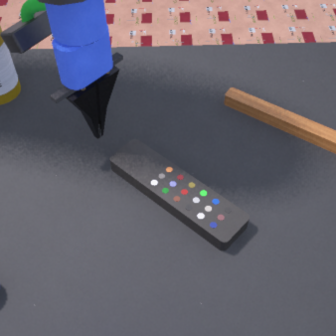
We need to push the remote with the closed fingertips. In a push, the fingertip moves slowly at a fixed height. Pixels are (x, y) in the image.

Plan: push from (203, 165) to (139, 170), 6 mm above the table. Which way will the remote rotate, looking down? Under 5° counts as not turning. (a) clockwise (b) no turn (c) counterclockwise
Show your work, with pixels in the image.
In the image, it goes mostly left.
The center of mass is at (175, 190).
The push's line passes above the center of mass.
Pushing left, above the center of mass, turns it counterclockwise.
Answer: c
